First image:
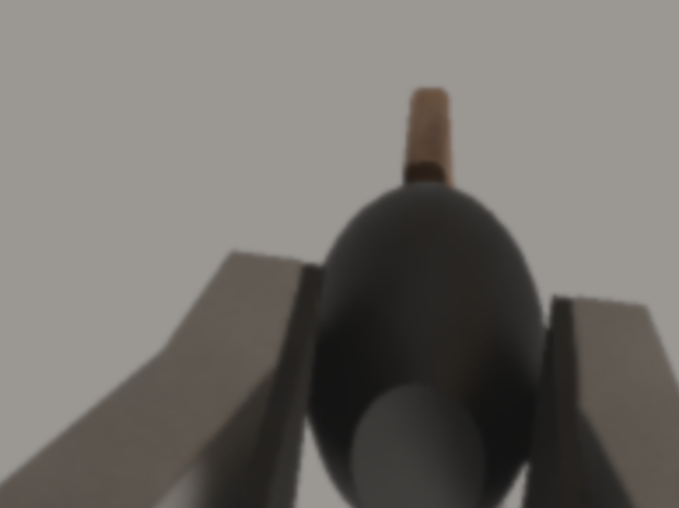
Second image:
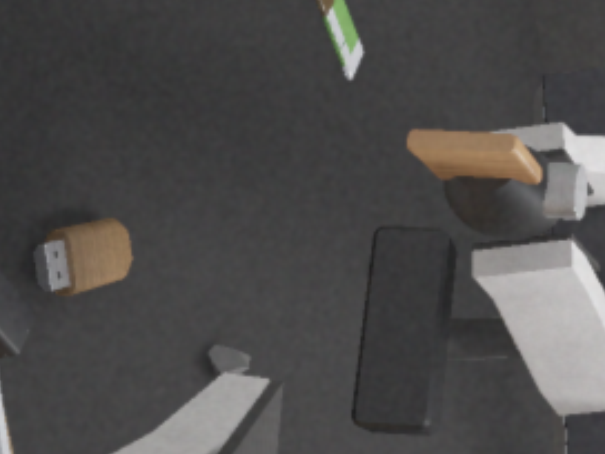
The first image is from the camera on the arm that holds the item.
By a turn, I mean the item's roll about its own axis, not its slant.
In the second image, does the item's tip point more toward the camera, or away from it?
toward

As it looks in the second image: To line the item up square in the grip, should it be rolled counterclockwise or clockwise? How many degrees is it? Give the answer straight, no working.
10 degrees counterclockwise
